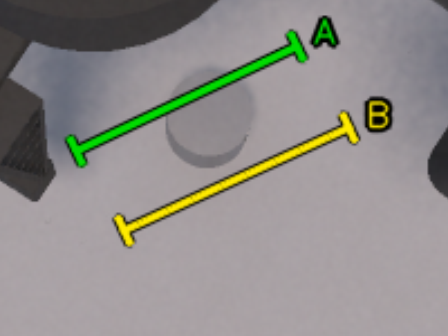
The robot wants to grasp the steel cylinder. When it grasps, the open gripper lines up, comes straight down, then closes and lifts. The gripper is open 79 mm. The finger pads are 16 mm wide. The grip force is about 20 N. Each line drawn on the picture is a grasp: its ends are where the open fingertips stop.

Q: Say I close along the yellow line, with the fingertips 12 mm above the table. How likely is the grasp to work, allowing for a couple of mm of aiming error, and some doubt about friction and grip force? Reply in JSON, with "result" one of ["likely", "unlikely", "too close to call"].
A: {"result": "unlikely"}
